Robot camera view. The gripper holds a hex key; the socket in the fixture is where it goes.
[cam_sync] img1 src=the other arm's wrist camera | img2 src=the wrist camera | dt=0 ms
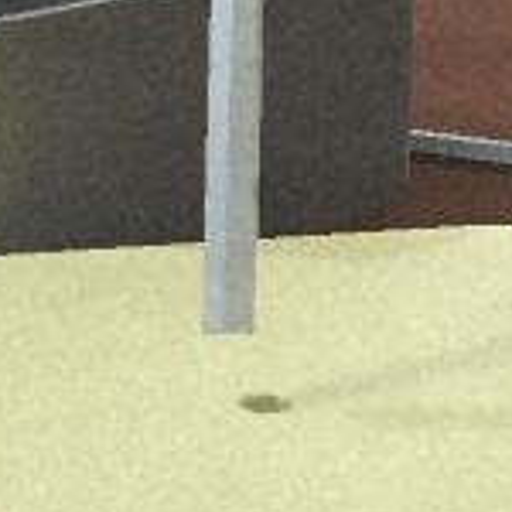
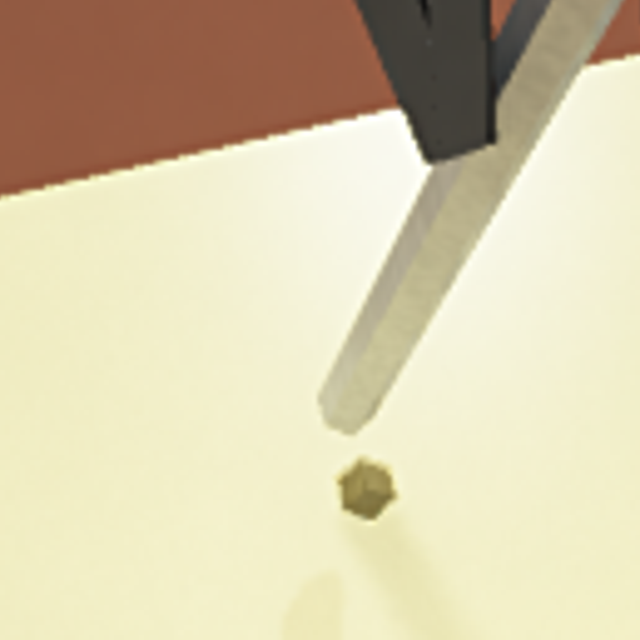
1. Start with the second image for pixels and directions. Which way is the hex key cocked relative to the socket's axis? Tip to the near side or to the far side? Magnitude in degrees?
Far side, 8°
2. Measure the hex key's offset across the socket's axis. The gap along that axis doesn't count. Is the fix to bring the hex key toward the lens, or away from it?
Toward the lens, 4.5 mm.
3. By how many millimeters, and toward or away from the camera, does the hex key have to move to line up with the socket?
4.5 mm toward the camera.
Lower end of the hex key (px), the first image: (227, 334)
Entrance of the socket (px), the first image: (266, 402)
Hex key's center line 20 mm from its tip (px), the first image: (233, 152)
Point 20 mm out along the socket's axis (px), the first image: (267, 231)
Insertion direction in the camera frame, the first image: [-0.03, 0.93, 0.38]
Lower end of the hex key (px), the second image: (344, 408)
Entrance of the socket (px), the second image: (365, 488)
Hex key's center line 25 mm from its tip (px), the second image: (411, 285)
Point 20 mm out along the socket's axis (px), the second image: (341, 394)
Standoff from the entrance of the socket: 8.5 mm
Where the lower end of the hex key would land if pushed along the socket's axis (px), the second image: (354, 448)
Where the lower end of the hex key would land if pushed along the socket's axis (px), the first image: (228, 406)
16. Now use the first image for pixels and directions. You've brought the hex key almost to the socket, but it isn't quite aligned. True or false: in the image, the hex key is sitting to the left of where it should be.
True
